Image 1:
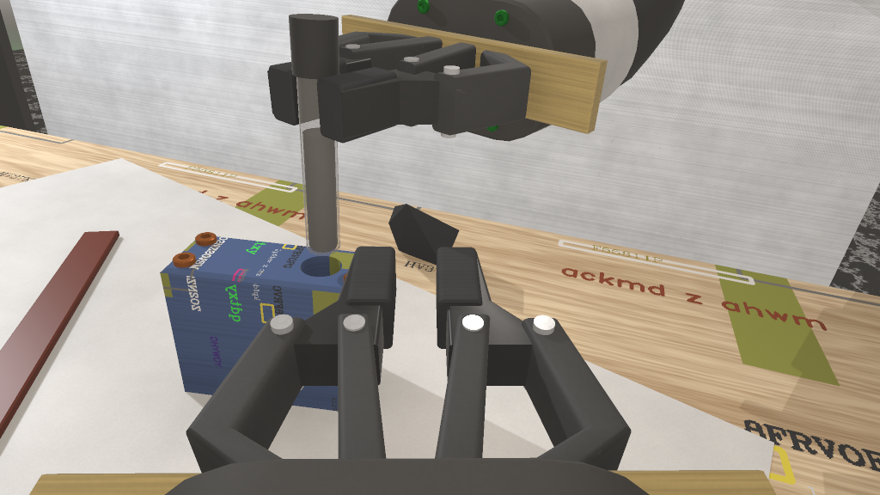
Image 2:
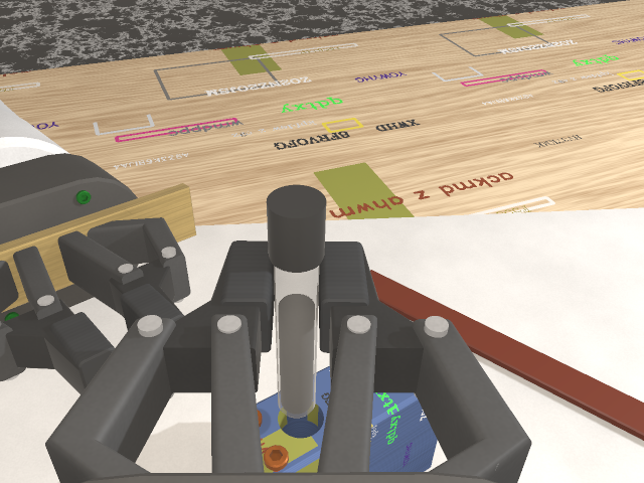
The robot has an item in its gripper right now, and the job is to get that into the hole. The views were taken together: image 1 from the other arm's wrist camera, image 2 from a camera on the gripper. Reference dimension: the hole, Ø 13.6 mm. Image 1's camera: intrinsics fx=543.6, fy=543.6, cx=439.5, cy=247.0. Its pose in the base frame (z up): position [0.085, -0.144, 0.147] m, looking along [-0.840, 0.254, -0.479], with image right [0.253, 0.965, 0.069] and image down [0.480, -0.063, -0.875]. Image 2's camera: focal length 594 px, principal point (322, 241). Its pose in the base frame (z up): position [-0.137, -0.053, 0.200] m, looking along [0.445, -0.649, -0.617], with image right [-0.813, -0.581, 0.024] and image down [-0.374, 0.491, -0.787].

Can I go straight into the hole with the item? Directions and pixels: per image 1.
Yes. It's lined up and straight, so push it straight in.
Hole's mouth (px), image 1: (321, 266)
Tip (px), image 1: (323, 248)
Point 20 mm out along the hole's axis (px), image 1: (319, 211)
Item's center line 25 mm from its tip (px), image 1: (320, 176)
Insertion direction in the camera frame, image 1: [-0.07, 0.87, 0.48]
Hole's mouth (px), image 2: (300, 417)
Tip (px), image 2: (296, 403)
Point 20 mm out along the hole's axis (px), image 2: (300, 373)
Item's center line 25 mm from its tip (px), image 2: (296, 344)
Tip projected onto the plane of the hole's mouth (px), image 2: (296, 418)
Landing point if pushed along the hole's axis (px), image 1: (324, 267)
